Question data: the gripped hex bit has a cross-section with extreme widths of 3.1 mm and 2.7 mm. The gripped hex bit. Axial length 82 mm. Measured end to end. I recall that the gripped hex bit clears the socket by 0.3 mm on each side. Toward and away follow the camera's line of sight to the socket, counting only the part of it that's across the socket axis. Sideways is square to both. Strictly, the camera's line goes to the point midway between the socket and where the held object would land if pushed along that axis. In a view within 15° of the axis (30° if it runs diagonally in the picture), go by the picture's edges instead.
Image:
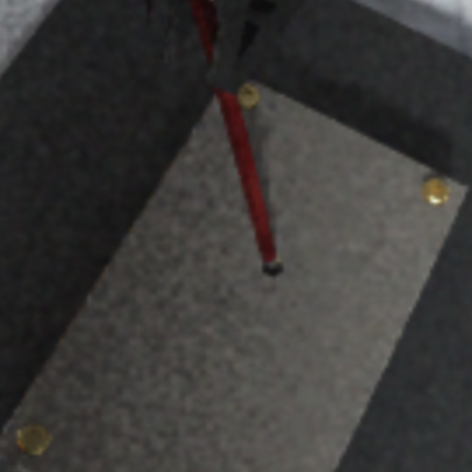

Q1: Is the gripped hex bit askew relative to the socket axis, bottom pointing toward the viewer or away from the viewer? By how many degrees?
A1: Away, 9°
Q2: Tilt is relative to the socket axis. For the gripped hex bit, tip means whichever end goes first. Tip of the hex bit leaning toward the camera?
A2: No
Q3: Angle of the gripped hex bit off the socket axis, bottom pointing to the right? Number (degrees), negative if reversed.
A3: 14
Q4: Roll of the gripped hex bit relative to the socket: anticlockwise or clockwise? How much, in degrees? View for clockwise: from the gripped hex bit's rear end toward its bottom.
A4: Hard to tell from this view: probably between 43° clockwise and 11° anticlockwise. A closer look or another angle would help.
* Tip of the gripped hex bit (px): (268, 255)
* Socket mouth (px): (272, 266)
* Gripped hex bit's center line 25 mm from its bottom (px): (252, 191)
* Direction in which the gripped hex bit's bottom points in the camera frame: [0.23, 0.36, 0.90]
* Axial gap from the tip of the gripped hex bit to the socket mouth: 3.0 mm
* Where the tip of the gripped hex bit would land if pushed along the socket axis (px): (266, 263)
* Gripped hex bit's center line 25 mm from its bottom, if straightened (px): (295, 180)
